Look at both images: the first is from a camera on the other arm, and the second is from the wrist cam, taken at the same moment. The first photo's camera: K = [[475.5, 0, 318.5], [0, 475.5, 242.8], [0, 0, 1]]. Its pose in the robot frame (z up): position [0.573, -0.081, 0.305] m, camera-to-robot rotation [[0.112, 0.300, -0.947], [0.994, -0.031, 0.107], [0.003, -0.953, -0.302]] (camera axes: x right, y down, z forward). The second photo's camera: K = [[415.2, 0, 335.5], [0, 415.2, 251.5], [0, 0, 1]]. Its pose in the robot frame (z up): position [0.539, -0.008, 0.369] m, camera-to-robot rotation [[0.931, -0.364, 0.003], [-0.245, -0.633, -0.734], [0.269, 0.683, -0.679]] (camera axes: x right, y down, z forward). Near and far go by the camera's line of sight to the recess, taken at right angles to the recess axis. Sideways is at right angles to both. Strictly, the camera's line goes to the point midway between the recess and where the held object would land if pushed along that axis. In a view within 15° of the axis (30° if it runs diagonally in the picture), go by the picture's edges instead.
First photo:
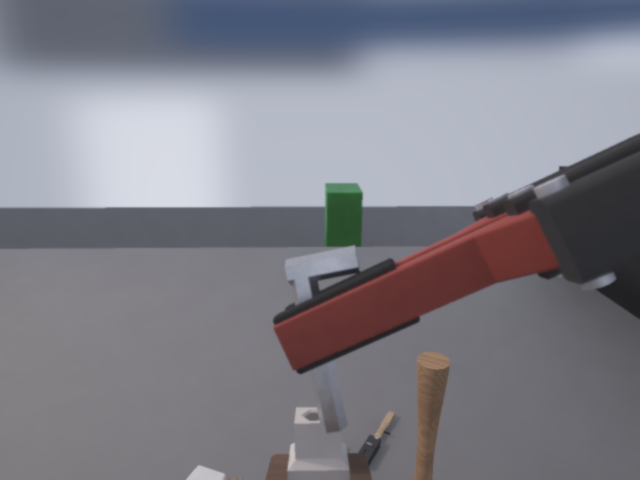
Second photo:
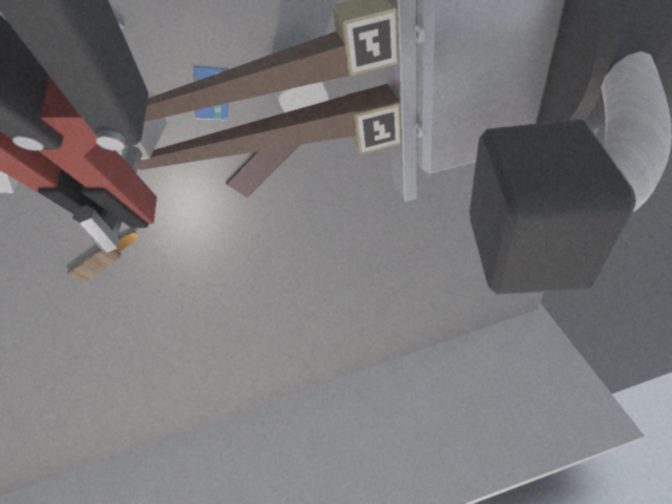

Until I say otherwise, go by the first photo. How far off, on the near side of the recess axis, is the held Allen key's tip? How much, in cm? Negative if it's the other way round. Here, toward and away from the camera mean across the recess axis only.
0.89

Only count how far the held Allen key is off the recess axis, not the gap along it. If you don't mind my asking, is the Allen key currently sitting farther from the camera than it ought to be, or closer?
closer

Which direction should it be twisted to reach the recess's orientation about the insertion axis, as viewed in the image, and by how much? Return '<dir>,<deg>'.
counterclockwise,8

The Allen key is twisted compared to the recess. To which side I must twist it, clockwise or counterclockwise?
Counterclockwise
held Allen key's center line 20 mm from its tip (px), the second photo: (117, 200)
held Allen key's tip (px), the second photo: (133, 150)
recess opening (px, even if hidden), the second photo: (114, 161)

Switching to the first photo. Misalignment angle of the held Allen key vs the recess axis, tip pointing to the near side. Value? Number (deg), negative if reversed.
1
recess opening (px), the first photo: (317, 414)

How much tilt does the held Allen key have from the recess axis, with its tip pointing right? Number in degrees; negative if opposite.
11
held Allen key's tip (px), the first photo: (334, 428)
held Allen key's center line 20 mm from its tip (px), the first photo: (315, 334)
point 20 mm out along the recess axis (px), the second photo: (90, 201)
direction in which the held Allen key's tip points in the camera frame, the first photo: [0.20, 0.98, 0.01]
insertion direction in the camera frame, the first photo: [0.01, 1.00, 0.03]
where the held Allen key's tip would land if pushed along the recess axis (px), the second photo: (134, 149)
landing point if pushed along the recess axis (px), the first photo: (334, 431)
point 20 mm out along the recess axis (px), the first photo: (316, 326)
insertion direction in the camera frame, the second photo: [0.00, -0.75, 0.67]

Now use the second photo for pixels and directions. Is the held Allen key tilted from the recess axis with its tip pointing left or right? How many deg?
8 degrees left

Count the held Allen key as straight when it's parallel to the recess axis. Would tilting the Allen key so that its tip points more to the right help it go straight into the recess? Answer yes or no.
yes
